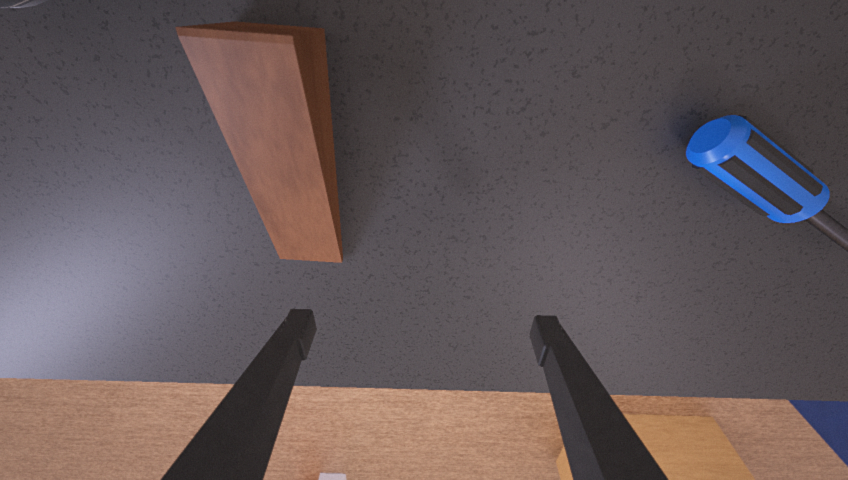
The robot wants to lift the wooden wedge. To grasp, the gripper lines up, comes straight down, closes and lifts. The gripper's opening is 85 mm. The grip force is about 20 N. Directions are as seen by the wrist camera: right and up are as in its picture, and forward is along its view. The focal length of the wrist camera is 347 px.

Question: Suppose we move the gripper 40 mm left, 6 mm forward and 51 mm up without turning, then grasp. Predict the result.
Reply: It's held firmly, and lifts cleanly.

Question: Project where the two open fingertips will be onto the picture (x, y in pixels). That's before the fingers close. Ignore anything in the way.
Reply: [222, 191] and [428, 196]
